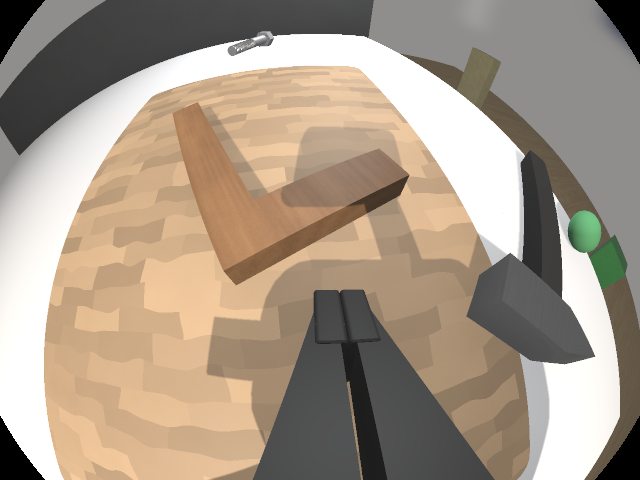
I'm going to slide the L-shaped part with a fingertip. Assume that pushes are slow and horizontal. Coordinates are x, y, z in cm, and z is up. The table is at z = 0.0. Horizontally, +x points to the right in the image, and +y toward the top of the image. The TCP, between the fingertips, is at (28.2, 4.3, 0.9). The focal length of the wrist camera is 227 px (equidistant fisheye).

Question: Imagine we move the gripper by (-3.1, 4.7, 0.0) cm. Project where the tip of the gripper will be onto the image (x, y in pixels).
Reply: (265, 206)

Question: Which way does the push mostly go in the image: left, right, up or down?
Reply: up

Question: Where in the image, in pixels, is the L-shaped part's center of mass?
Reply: (238, 167)

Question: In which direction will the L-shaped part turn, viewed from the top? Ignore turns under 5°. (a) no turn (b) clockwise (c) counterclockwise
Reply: a
